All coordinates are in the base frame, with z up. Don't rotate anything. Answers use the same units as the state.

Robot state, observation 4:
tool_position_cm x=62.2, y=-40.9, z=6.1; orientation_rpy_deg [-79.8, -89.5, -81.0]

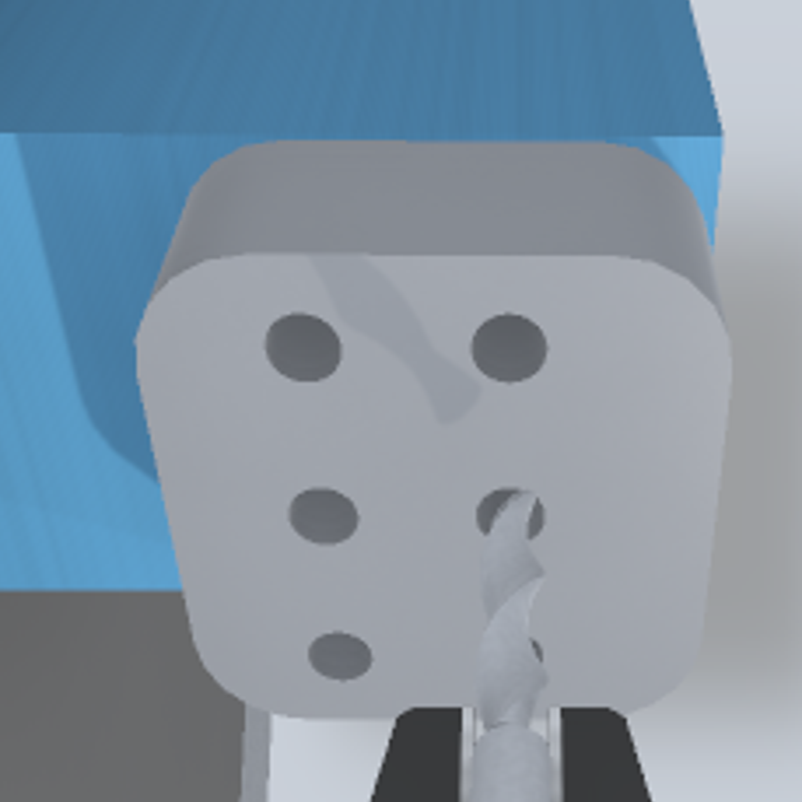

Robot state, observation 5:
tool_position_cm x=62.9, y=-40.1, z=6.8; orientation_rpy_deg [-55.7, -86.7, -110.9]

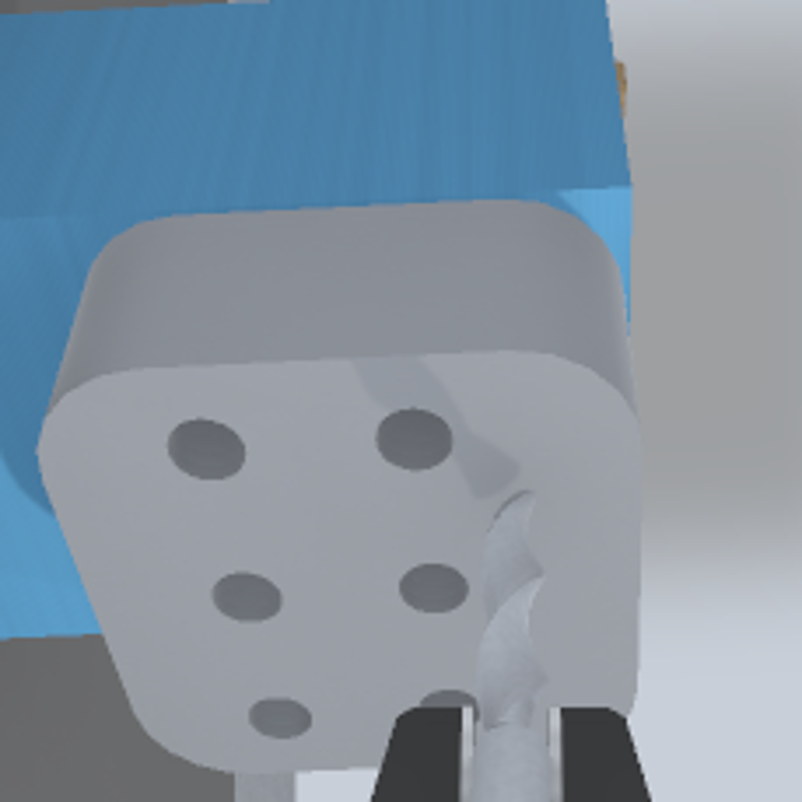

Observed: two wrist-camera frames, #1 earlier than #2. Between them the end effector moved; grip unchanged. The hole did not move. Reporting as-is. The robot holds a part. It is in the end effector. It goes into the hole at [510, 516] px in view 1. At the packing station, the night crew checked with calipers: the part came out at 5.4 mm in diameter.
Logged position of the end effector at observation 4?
x=62.2, y=-40.9, z=6.1
